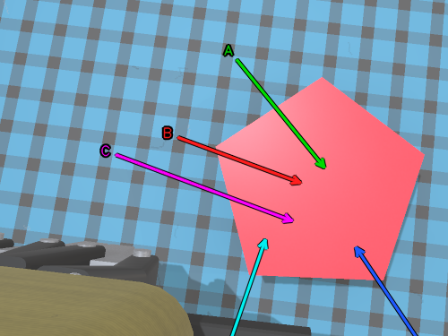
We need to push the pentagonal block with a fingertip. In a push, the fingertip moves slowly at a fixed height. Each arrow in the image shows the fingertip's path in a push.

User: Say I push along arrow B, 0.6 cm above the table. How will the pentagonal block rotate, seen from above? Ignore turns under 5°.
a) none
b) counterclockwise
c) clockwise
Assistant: a

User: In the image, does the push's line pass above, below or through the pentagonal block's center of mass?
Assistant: Through it

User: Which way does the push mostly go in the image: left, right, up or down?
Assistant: right

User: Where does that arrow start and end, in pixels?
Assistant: From (178, 137) to (299, 182)
